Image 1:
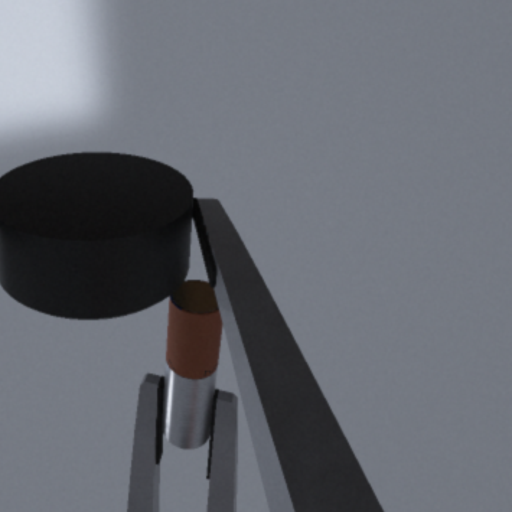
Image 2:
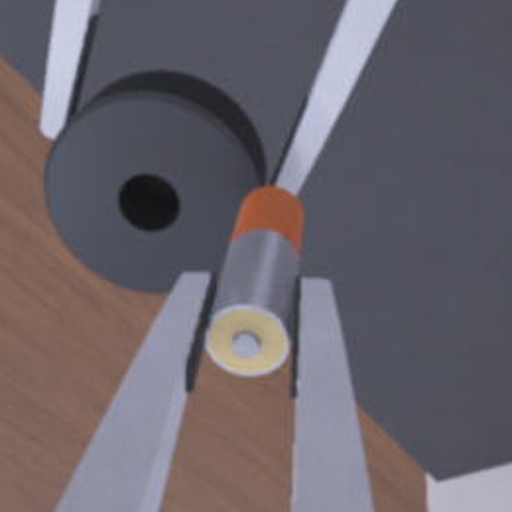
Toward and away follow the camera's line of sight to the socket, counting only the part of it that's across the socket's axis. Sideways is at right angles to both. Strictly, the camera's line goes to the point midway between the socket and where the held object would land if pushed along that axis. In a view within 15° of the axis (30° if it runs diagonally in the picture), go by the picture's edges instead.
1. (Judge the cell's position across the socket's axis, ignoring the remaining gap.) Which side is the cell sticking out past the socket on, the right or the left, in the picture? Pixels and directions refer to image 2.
right
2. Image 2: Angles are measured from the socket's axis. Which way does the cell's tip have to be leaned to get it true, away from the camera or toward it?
Away
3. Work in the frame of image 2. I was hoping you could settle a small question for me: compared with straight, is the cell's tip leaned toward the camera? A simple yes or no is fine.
Yes
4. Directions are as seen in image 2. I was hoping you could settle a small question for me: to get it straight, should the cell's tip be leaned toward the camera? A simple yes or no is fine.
No
